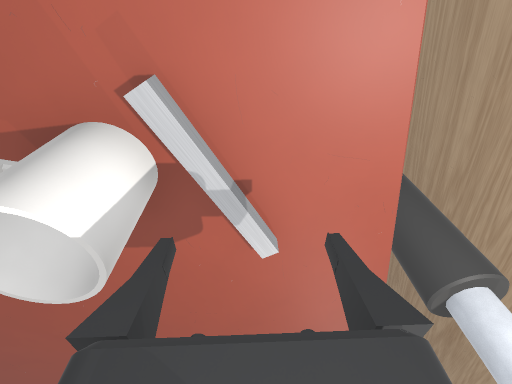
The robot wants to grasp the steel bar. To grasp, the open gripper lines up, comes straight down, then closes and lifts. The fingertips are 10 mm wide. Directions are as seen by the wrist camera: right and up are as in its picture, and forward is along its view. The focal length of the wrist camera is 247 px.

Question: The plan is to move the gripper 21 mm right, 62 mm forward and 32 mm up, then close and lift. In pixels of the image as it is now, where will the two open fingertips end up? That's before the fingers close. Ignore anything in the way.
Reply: (225, 187) and (329, 185)

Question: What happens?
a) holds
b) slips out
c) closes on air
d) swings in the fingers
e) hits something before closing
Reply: e

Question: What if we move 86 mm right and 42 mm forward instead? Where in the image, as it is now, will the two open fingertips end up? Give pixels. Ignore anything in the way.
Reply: (311, 231) and (425, 228)

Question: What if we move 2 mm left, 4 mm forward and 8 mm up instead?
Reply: (172, 228) and (320, 224)
